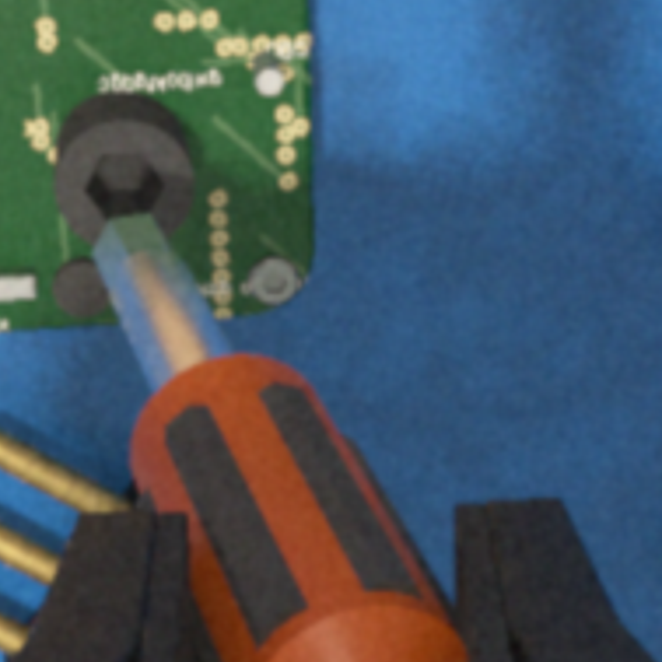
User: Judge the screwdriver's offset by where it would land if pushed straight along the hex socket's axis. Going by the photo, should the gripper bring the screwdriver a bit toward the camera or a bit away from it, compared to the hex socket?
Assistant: A bit away from the camera, 0.9 mm.

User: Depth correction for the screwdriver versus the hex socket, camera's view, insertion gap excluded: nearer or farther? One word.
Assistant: farther

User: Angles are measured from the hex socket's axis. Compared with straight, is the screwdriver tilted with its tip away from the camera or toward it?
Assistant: It's tilted with its tip toward the camera.

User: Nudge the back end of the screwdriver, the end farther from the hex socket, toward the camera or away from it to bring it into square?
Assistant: Toward the camera

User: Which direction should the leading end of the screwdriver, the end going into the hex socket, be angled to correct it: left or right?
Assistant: right

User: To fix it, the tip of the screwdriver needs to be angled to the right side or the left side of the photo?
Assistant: It needs to be angled to the right side.

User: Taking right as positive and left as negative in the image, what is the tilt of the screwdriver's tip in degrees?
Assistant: -10°
